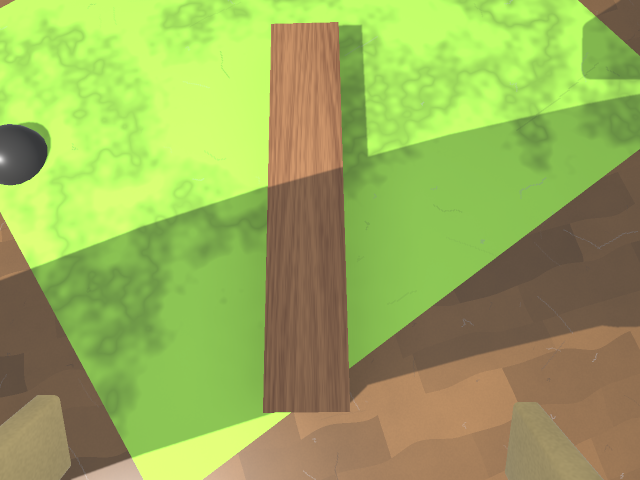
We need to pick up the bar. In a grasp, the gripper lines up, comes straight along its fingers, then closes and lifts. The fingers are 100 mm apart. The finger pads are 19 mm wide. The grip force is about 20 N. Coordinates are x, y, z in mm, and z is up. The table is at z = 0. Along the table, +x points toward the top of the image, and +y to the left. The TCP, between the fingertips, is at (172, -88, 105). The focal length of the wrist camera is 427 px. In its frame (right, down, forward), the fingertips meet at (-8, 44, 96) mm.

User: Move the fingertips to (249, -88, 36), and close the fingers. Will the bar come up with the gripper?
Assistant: No.
